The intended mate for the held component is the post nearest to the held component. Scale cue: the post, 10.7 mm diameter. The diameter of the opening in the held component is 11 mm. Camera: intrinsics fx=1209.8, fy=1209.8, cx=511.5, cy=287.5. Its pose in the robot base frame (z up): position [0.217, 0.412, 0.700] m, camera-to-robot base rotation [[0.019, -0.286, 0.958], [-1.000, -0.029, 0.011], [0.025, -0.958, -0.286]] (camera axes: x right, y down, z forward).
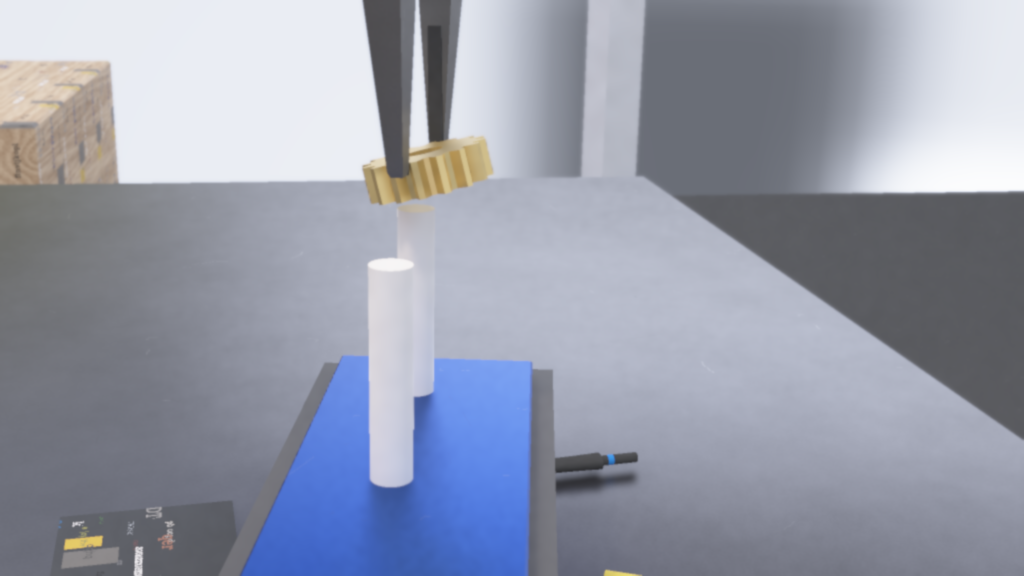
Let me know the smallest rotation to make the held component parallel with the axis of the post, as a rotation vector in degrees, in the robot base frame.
[14, -2, 0]
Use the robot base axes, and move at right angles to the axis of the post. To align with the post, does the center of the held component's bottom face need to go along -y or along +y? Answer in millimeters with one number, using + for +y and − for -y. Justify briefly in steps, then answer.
Move right ≈ -4.5 mm, along [0.09, -1.00, 0.00]
Move farther from the camera ≈ 5.2 mm, along [1.00, 0.09, 0.00]
y: -4.5 × -1.0 + 5.2 × 0.09 = 5.0 mm
Answer: 5.0
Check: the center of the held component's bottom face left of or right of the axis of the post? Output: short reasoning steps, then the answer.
Leading end at (432, 187), post at (416, 208)
Gap along the axis ≈ 7.3 mm
Pushed straight on, it lands at (431, 212)
Its miss has a component of 15.9 px right
Scale that way ≈ 3.55 px/mm
Offset = 15.9 / 3.55 = 4.5 mm
Answer: right
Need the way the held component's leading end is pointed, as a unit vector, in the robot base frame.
[-0.03, -0.25, -0.97]
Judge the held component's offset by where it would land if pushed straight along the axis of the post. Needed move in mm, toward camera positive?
-5.2 mm
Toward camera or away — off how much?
5.2 mm toward the camera.
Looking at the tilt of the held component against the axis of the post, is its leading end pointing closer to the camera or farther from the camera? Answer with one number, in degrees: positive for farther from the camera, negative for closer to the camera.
-3
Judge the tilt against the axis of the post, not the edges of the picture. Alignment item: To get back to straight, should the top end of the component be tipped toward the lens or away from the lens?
The top end should be tipped 3° toward the lens.
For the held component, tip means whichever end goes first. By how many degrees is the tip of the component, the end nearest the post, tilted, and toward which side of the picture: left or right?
14° to the right
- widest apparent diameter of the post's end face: 38 px
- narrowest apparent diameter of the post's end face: 8 px
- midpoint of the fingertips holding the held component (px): (419, 164)
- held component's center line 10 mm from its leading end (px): (423, 152)
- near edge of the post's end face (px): (415, 212)
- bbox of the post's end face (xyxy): [397, 204, 434, 212]
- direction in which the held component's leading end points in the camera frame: [0.22, 0.94, 0.24]
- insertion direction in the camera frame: [-0.02, 0.96, 0.29]
